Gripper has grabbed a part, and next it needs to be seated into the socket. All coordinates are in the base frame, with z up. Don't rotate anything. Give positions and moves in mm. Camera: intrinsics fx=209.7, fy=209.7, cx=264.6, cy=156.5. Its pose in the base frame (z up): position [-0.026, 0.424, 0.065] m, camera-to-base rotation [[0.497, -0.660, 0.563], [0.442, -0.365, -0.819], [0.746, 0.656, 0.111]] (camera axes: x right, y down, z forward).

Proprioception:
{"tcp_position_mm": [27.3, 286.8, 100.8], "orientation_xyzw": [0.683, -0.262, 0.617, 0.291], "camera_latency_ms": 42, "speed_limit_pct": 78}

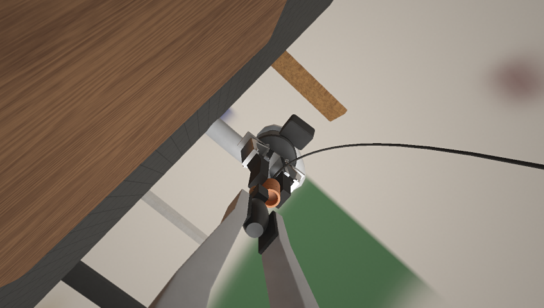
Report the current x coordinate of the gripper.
27.3
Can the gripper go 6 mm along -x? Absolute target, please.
[21.3, 286.8, 100.8]
